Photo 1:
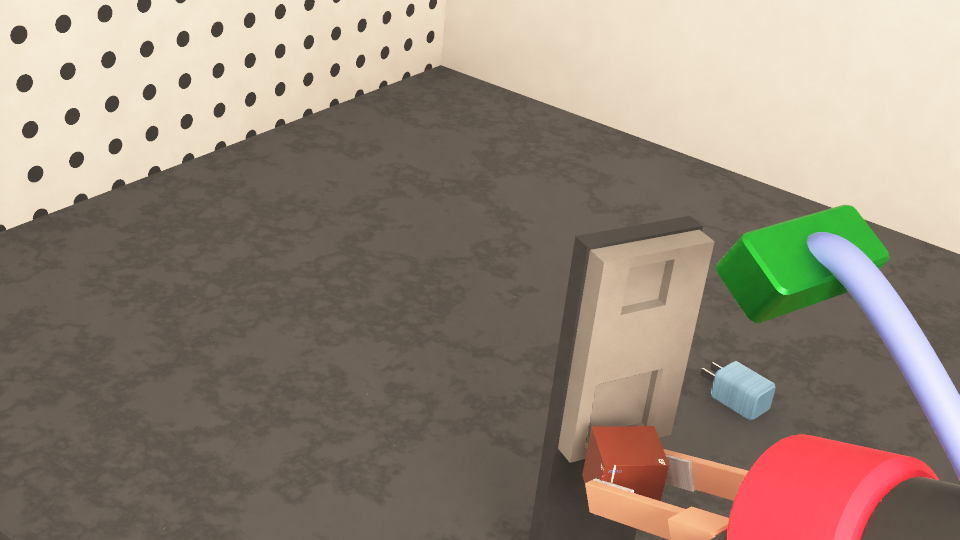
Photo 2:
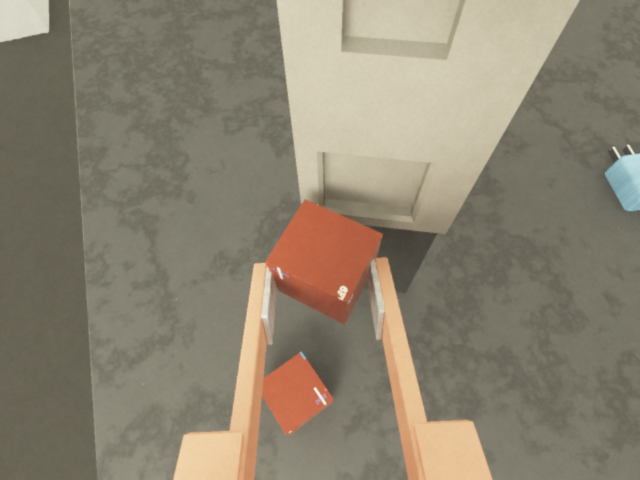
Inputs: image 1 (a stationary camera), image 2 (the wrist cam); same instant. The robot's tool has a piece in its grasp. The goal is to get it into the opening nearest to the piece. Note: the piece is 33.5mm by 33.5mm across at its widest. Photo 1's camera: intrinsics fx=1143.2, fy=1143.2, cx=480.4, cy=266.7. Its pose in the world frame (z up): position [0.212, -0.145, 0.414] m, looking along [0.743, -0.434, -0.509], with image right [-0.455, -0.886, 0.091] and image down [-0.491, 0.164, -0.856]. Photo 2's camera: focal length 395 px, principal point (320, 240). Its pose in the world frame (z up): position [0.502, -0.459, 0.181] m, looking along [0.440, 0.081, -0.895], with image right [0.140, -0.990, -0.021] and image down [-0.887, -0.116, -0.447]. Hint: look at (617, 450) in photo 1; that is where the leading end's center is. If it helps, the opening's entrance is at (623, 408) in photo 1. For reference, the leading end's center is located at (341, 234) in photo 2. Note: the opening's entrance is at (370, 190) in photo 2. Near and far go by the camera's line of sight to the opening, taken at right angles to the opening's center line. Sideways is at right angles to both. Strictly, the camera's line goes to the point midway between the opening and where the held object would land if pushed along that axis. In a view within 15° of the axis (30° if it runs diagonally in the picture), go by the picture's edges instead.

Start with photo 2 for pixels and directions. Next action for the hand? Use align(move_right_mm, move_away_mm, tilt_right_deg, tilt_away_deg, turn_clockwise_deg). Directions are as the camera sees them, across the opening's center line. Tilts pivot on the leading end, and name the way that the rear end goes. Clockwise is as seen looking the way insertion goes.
align(9.6, -15.4, 20, -1, 0)
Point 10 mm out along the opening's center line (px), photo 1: (634, 419)
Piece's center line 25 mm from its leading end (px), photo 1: (628, 483)
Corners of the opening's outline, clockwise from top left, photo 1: (598, 386), (660, 371), (648, 429), (587, 445)
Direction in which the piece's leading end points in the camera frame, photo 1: [-0.12, -0.54, 0.83]
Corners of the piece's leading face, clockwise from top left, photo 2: (304, 198), (382, 233), (374, 266), (309, 235)
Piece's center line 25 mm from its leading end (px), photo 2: (313, 285)
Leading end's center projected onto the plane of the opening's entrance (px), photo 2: (345, 208)
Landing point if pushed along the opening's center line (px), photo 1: (604, 435)
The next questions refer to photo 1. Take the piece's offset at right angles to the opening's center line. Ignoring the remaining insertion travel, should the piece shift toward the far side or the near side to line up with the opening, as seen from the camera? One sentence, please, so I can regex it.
It should shift toward the near side.
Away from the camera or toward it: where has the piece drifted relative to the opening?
Away from it
